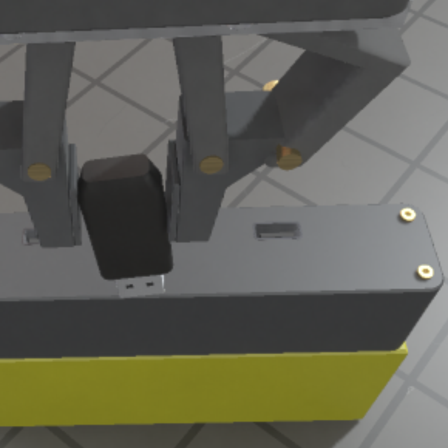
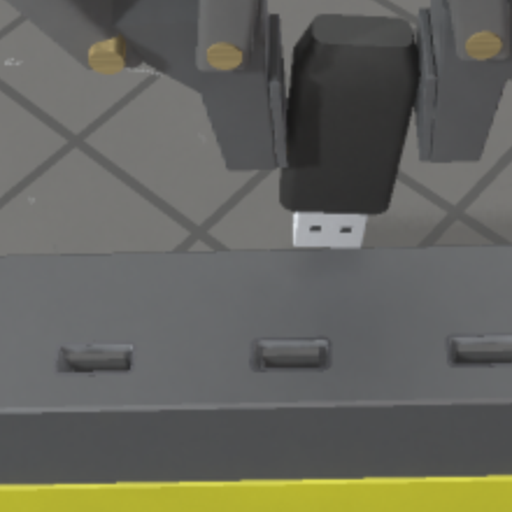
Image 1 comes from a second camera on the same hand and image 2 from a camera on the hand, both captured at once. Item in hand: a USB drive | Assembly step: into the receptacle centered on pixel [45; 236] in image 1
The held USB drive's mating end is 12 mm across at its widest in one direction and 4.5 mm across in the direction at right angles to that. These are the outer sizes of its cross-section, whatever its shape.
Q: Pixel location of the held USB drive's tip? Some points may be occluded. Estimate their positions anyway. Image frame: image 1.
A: (141, 288)

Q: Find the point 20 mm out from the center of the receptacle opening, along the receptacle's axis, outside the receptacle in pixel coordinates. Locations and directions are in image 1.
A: (38, 190)

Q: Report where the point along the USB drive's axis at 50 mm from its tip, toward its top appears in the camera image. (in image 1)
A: (115, 168)

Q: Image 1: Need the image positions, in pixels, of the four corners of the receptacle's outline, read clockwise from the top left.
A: (24, 229), (67, 228), (67, 242), (23, 243)

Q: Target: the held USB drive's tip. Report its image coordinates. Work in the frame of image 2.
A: (327, 237)

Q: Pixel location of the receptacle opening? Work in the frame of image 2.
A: (487, 350)

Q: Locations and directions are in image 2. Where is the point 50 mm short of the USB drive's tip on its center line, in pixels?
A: (362, 30)

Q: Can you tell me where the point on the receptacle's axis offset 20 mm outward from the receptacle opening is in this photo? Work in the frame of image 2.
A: (500, 290)

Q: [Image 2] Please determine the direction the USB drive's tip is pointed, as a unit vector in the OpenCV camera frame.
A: [-0.10, 0.58, 0.81]

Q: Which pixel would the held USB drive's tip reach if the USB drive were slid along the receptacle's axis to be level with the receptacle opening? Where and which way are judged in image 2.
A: (327, 247)

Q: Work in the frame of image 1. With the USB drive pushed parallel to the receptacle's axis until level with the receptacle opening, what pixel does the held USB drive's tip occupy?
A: (141, 295)

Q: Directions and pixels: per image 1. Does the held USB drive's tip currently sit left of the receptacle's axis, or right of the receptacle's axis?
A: Right

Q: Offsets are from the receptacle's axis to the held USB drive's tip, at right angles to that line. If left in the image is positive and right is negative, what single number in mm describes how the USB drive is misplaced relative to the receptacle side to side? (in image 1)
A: -25 mm

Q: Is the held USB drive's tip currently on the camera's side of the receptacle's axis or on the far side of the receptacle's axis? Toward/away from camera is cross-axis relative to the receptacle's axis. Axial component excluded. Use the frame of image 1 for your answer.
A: Camera's side

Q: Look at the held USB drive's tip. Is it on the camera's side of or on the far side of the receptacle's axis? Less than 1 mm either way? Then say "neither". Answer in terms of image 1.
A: Camera's side

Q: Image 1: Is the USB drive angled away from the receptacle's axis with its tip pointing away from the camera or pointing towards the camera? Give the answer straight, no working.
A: Away

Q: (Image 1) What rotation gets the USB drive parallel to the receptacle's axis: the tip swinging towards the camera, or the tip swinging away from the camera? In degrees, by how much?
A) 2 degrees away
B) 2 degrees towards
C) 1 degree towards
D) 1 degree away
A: B

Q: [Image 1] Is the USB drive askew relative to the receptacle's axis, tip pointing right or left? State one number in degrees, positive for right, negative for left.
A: 7

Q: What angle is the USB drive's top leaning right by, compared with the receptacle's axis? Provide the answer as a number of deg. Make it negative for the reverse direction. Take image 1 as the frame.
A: -7

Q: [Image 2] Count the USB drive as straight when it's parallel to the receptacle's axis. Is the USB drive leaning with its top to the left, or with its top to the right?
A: Top to the right

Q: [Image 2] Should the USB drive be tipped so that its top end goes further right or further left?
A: left

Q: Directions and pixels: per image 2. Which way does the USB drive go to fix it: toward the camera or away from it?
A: Toward the camera, 18 mm.

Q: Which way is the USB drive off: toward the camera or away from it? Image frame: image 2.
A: Away from the camera, 18 mm.

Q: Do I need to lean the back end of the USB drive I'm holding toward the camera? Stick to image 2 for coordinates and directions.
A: Yes.

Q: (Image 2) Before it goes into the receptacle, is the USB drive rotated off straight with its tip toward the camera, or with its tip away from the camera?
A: It's rotated with its tip toward the camera.
